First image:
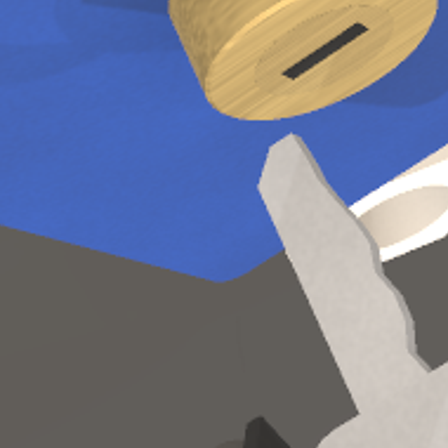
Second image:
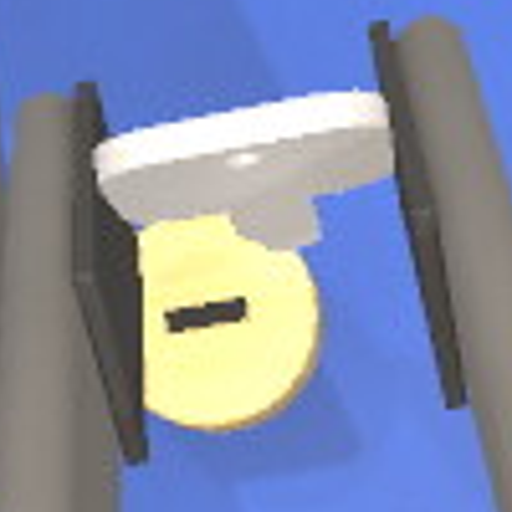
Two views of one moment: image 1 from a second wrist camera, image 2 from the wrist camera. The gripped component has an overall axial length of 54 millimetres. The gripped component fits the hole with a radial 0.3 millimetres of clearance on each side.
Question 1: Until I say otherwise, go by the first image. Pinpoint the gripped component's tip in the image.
[285, 141]
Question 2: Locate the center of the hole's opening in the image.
[324, 51]
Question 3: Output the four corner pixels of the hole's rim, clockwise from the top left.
[280, 73], [357, 21], [369, 28], [293, 79]
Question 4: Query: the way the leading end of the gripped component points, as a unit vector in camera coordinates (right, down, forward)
[-0.42, -0.83, 0.36]
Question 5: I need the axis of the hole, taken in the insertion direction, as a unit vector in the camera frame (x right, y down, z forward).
[-0.42, -0.82, 0.38]
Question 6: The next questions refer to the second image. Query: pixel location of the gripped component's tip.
[282, 242]
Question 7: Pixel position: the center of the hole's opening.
[206, 315]
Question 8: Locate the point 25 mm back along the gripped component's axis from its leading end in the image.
[263, 197]
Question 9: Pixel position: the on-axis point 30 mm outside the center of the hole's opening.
[170, 278]
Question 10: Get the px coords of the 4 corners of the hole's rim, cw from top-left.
[163, 310], [246, 295], [250, 319], [167, 334]
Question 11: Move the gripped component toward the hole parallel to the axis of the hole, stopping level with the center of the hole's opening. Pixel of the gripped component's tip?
[284, 246]
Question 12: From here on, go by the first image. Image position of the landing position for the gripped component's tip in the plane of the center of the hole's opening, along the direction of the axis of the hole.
[274, 117]
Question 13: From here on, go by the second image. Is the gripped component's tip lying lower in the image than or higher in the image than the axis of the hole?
Higher
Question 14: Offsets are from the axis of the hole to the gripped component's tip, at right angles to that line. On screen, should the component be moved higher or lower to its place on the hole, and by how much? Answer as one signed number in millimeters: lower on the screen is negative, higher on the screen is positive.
-7.4 mm
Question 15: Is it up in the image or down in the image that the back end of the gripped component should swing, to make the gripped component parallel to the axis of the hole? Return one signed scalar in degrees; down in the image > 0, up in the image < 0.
1
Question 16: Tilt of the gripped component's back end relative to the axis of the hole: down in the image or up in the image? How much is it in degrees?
1° up
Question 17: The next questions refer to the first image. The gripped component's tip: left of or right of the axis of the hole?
Left
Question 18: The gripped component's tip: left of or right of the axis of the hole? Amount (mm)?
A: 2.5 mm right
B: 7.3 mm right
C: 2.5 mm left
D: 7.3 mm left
D
